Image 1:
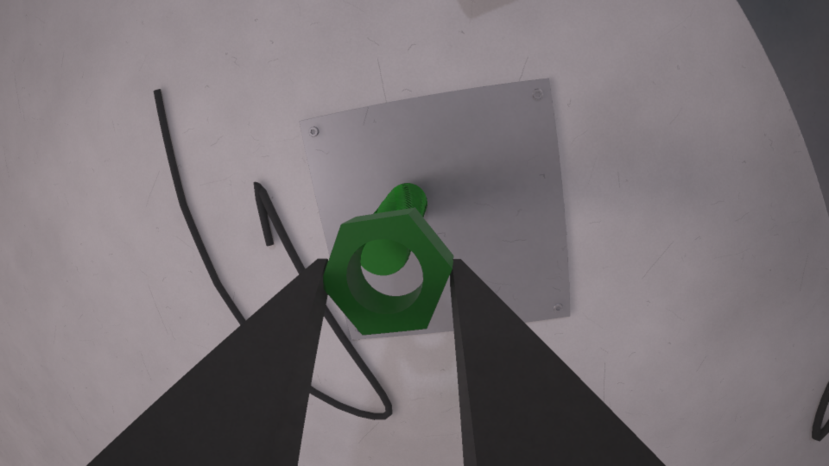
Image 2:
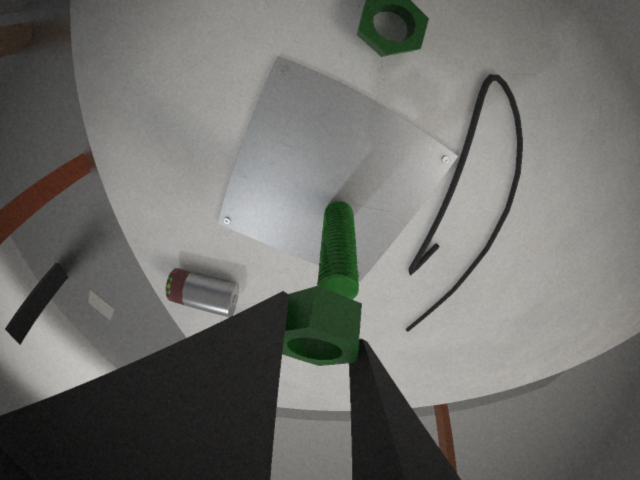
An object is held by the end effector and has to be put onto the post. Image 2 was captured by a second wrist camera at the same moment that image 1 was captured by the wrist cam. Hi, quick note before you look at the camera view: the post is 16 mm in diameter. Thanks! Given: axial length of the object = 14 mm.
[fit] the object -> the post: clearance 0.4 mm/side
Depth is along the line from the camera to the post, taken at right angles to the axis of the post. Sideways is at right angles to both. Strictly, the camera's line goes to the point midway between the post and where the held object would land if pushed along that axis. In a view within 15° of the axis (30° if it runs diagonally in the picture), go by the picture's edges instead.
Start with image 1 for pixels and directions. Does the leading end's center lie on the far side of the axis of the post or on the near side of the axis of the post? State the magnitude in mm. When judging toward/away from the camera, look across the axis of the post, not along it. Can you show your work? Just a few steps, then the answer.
Image 1: leading end at (394, 263), post at (380, 250)
Image 2: leading end at (321, 312), post at (337, 291)
Let g be the gap along the axis, d the offset away from image 1's camera, and s the offset to the right in image 1
s ≈ 4.6 mm
In image 1 it looks 1.1 mm out along the axis: 0.39 g + 0.92 d - 0.04 s = 1.1
In image 2 it looks 6.9 mm out along the axis: 0.74 g - 0.3 d - 0.6 s = 6.9
Solving: g = 11.6 mm, d = -3.5 mm
Final answer: 3.5 mm to the near side

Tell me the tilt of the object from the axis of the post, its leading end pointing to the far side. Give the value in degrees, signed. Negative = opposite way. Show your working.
If it were straight, the object would be seen about 24° from end-on
It's seen about 16° from end-on
Its rear end leans 24 - 16 = 8° to the near side, so its leading end points to the far side
Final answer: 8
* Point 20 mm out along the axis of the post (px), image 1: (364, 280)
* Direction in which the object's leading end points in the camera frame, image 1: [0.11, -0.16, 0.98]
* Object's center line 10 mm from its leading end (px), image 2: (316, 339)
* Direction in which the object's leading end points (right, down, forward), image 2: [0.16, -0.67, 0.72]
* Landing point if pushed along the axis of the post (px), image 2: (323, 286)
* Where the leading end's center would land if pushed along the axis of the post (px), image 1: (401, 247)
